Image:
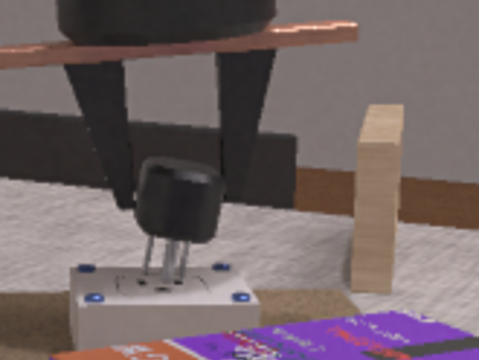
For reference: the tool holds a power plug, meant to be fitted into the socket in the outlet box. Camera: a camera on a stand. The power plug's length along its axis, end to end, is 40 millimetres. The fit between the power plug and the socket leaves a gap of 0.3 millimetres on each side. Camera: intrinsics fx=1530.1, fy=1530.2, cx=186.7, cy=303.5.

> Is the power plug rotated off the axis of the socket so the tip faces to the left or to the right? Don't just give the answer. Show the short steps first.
Tip at (164, 278)
30 mm back along its center line: (180, 194)
If it were straight, that would be at (165, 193)
The difference has a component of 14.3 px to the right
At about 2.91 px/mm, that's 14.3 / 2.91 = 4.9 mm
Its upper end leans asin(4.9 / 30) = 9° that way, so its tip points to the left
Answer: left

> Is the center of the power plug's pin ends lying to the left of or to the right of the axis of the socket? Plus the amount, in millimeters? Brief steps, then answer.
Tip at (164, 278), socket at (161, 286)
Gap along the axis ≈ 1.3 mm
Pushed straight in, it lands at (164, 281)
Its miss has a component of 2.4 px to the right
Scale that way ≈ 2.88 px/mm
Offset = 2.4 / 2.88 = 0.8 mm
Answer: 0.8 mm right

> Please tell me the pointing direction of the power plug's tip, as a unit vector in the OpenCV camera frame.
[-0.18, 0.96, 0.21]

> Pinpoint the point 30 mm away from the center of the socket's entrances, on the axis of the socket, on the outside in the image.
(163, 200)

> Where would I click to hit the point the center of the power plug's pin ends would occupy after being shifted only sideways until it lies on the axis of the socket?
(161, 282)
